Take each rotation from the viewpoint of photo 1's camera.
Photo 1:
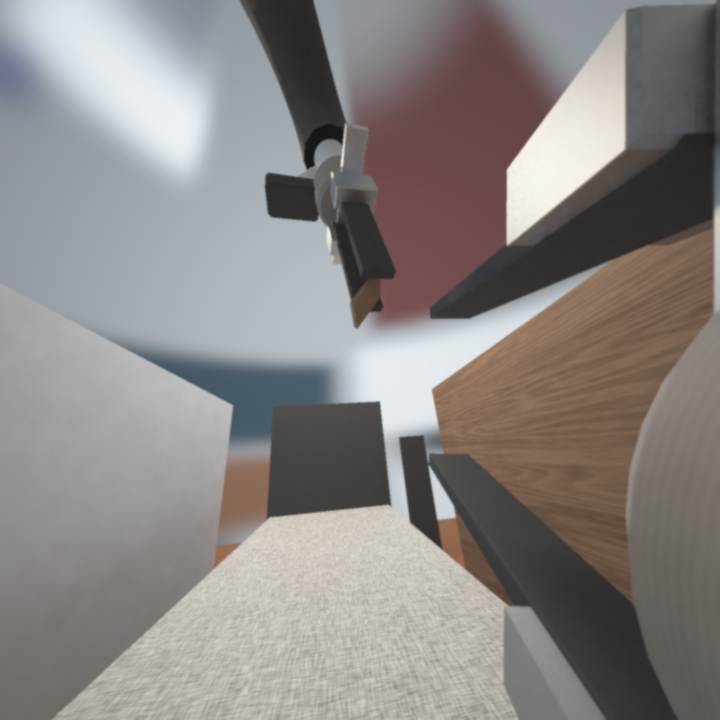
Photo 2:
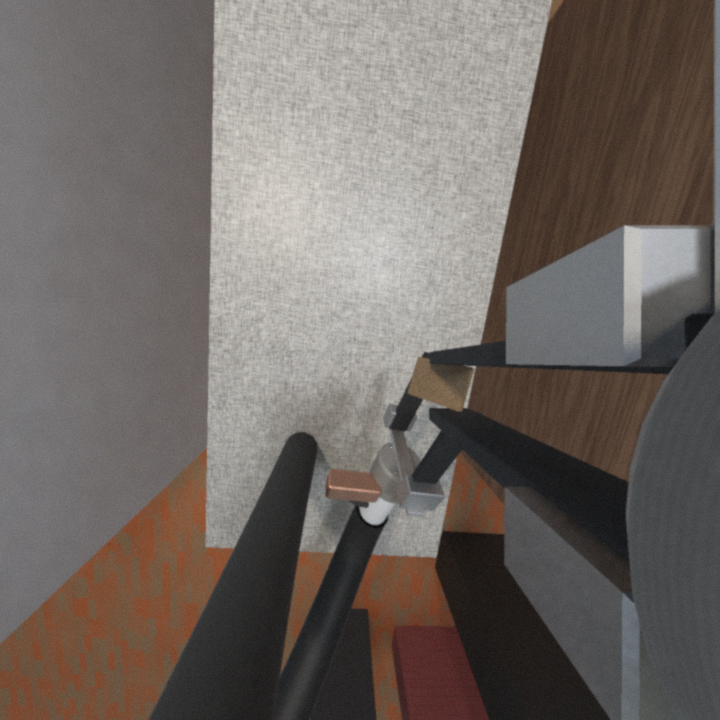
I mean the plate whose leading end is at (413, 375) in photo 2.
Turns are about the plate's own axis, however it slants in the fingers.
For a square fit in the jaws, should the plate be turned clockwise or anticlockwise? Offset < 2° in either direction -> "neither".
Clockwise
